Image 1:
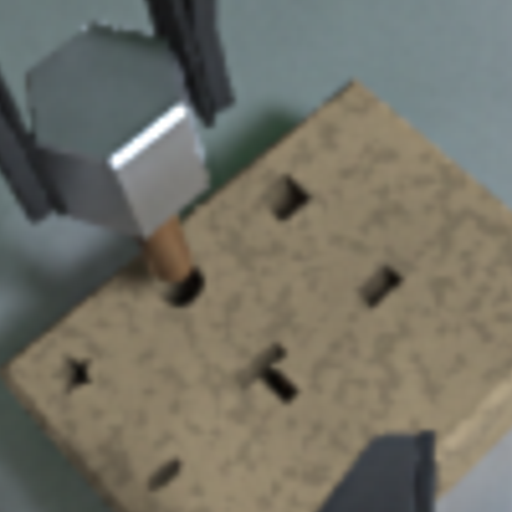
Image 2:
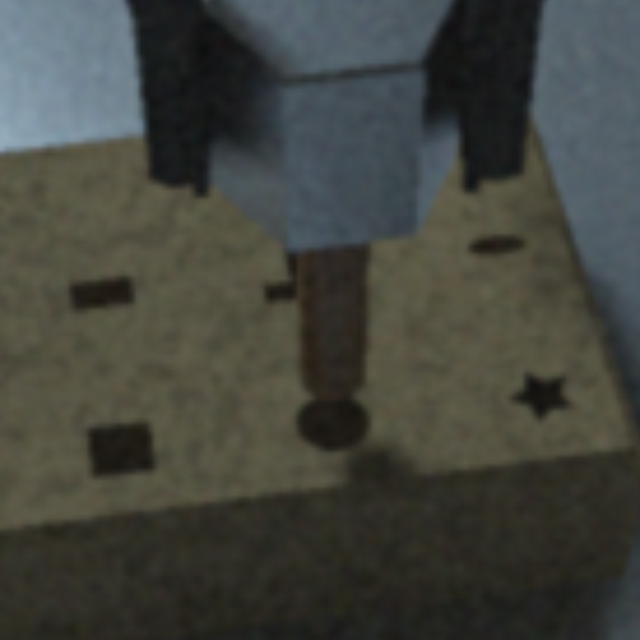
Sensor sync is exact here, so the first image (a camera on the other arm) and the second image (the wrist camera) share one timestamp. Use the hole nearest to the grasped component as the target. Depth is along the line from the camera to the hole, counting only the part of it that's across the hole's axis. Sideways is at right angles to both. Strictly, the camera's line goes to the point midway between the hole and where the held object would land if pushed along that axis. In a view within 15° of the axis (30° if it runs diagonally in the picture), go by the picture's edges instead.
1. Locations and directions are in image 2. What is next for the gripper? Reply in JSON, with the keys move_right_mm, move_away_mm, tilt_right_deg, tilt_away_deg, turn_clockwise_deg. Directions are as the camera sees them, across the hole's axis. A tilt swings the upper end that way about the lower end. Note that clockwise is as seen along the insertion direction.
{"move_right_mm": 0.0, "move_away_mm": 0.0, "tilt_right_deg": 0, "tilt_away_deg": 0, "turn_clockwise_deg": 0}
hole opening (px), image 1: (180, 284)
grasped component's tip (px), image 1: (171, 263)
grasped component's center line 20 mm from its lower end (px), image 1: (144, 195)
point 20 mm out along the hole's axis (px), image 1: (154, 221)
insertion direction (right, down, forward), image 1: [-0.02, 0.58, 0.81]
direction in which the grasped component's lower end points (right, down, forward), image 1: [-0.02, 0.58, 0.81]
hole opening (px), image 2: (333, 422)
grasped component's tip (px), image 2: (333, 375)
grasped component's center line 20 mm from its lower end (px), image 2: (333, 228)
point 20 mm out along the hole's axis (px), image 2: (333, 284)
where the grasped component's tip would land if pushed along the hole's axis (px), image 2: (333, 422)
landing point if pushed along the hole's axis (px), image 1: (180, 284)
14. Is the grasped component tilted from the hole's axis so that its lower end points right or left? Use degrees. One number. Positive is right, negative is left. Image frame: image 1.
0.0
